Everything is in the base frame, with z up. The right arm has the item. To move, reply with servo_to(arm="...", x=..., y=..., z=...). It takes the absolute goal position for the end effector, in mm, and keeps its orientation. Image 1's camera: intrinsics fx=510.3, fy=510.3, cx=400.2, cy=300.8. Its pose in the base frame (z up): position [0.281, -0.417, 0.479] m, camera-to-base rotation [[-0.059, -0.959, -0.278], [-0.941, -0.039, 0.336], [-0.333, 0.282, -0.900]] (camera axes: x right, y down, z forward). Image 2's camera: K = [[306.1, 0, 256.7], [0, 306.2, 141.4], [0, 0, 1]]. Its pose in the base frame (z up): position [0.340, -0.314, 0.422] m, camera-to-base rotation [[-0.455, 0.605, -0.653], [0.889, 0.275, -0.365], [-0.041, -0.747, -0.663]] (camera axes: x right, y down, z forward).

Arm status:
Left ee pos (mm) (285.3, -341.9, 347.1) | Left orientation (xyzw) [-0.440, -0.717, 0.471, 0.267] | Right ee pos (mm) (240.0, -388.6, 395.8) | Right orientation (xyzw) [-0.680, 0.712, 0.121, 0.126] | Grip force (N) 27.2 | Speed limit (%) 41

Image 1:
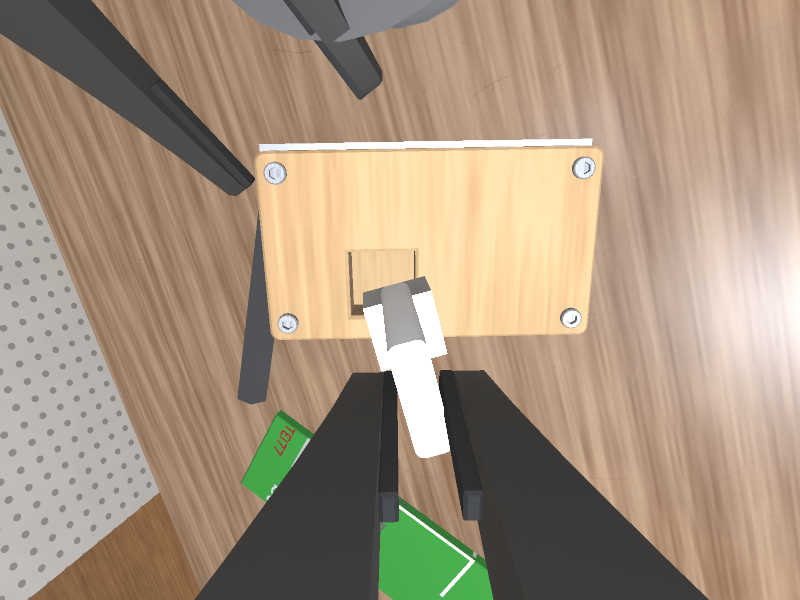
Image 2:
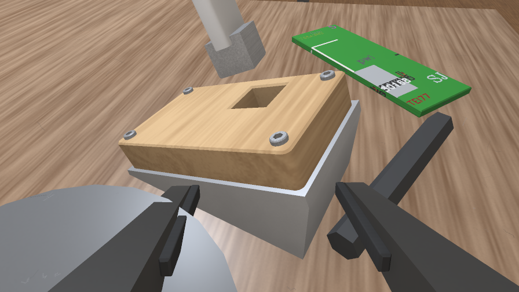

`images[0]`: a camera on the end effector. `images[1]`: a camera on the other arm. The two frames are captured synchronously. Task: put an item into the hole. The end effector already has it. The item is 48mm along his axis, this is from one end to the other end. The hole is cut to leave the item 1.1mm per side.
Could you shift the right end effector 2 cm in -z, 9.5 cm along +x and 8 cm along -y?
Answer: servo_to(arm="right", x=335.0, y=-468.6, z=375.8)
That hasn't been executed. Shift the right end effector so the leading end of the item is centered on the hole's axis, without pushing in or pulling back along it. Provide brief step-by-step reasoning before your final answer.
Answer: Now at (240.0, -388.6, 395.8)
Move by (4.6, 4.5, 1.7)
x: 240.0 + 4.6 = 244.6
y: -388.6 + 4.5 = -384.1
z: 395.8 + 1.7 = 397.5
Answer: servo_to(arm="right", x=244.6, y=-384.1, z=397.5)
